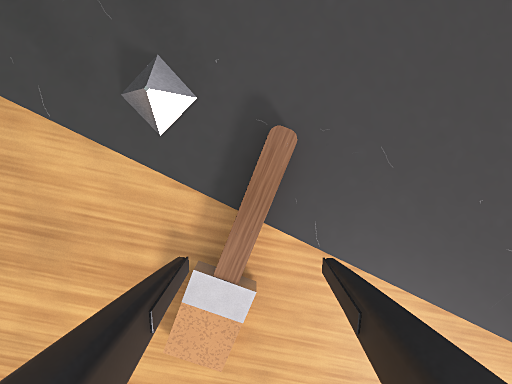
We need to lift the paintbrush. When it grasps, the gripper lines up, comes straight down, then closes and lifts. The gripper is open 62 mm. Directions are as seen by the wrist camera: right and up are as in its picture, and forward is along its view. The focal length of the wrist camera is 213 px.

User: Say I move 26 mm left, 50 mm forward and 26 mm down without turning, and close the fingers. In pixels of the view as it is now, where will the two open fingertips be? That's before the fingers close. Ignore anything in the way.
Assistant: [174, 276] and [263, 277]

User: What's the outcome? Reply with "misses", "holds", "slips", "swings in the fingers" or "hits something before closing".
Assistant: holds
